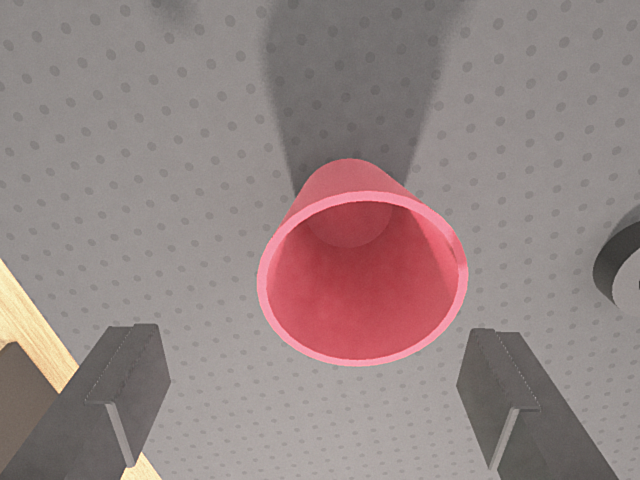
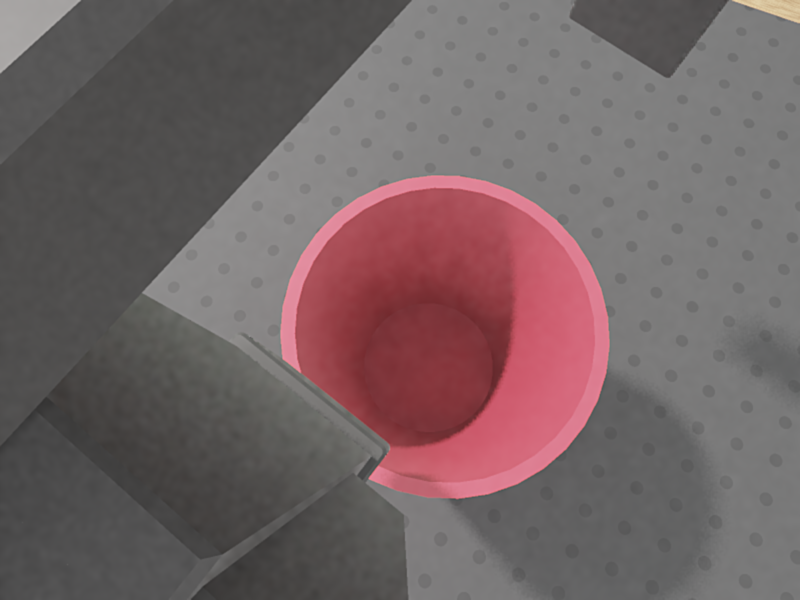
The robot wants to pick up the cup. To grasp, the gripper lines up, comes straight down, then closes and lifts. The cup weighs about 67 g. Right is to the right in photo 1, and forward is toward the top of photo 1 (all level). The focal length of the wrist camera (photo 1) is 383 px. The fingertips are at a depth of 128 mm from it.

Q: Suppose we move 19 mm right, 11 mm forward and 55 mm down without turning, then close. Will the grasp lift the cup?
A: Yes

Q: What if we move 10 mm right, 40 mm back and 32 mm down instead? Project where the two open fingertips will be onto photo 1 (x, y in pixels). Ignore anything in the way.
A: [229, 369] and [446, 372]

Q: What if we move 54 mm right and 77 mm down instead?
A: [325, 244] and [518, 247]
